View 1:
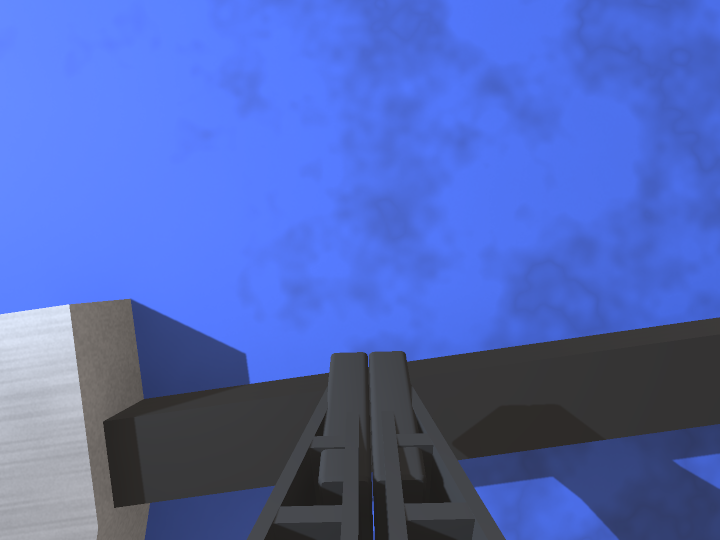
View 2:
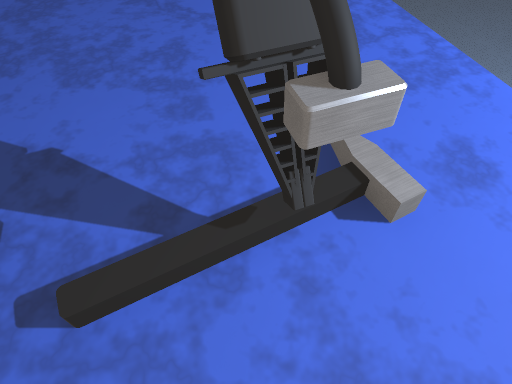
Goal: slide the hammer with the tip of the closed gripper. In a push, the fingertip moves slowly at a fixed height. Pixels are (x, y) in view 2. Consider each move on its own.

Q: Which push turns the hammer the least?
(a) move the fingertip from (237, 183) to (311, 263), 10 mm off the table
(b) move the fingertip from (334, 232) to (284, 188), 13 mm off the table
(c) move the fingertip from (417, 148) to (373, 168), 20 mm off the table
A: (c)

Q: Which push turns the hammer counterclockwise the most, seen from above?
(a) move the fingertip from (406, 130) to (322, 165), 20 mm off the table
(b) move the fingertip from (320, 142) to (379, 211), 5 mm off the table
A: (a)

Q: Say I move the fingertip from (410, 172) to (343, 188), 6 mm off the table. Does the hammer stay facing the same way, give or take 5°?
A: Yes

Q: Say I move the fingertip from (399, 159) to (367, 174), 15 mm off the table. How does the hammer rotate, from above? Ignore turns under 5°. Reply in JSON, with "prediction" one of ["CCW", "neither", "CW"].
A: {"prediction": "neither"}
